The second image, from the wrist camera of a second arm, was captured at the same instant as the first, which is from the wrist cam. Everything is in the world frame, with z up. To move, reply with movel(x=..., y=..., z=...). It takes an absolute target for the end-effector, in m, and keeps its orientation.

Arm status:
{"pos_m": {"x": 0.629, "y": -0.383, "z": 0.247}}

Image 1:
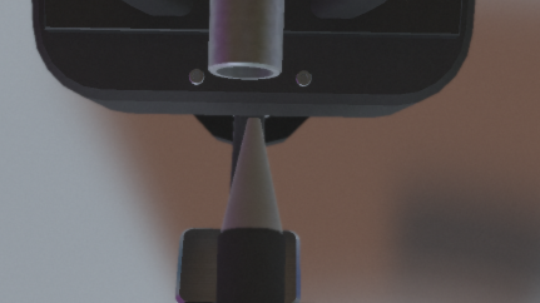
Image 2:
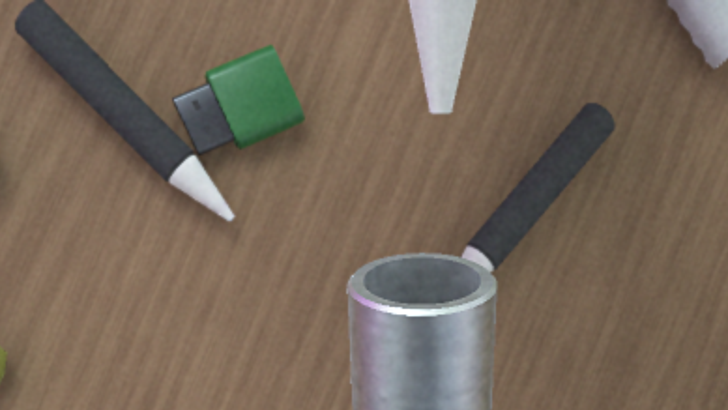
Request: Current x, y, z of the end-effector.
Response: {"x": 0.629, "y": -0.383, "z": 0.247}
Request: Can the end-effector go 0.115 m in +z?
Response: movel(x=0.629, y=-0.383, z=0.362)
